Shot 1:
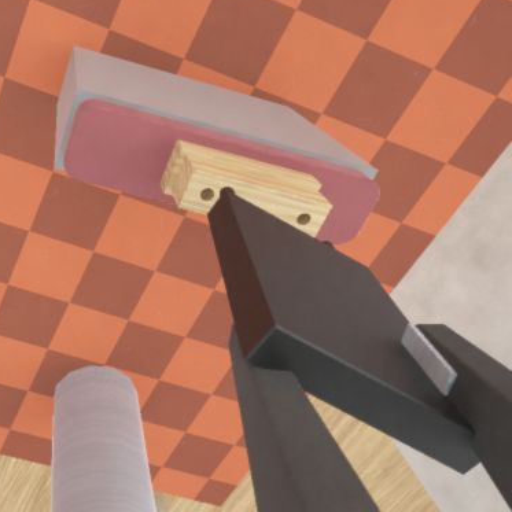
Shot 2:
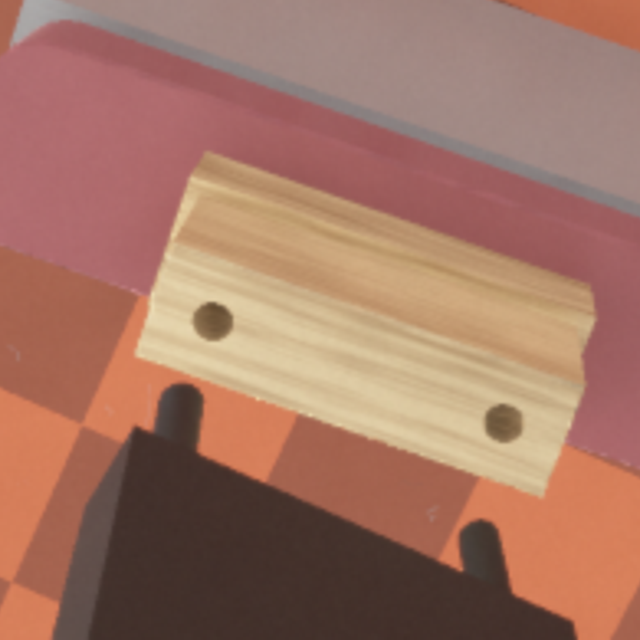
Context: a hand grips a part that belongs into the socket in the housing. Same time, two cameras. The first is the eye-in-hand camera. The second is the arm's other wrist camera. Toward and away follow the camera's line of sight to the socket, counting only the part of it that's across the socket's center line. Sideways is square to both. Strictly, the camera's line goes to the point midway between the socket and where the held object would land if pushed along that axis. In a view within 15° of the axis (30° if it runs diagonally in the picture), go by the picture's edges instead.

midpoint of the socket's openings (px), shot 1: (256,207)
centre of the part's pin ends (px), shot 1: (275,219)
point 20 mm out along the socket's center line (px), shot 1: (278,236)
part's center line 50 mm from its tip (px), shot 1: (326,315)
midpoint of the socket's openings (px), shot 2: (358,372)
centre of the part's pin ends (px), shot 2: (333,468)
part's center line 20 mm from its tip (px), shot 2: (338,615)
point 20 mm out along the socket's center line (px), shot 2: (338,478)
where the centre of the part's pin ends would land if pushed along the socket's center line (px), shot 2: (348,394)
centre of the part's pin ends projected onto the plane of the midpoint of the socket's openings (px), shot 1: (260,199)

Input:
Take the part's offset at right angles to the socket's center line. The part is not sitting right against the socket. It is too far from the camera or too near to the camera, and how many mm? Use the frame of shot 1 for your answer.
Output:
Too near to the camera, by 1.6 mm.

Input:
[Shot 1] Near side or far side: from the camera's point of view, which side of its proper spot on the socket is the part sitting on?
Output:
Near side

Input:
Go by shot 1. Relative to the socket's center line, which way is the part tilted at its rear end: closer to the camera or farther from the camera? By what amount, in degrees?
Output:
closer, 7.6 degrees

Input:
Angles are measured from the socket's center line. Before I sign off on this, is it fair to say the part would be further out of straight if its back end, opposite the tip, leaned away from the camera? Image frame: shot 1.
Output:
No

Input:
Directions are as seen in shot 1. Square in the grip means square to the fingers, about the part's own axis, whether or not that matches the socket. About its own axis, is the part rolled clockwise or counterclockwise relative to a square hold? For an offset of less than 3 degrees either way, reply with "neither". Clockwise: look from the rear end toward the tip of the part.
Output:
clockwise

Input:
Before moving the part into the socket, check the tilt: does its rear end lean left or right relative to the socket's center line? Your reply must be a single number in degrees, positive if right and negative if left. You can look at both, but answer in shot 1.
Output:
-4.9

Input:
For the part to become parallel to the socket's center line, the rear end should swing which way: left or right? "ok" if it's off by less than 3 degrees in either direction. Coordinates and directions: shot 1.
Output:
right

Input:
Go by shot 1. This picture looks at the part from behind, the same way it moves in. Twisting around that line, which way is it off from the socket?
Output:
Clockwise.

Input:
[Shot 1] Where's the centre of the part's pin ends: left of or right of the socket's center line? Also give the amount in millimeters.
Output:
right, 2.7 mm

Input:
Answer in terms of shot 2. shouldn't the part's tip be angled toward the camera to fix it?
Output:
no

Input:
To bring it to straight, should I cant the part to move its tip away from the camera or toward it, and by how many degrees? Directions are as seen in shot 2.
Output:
Tip away from the camera, 1.6°
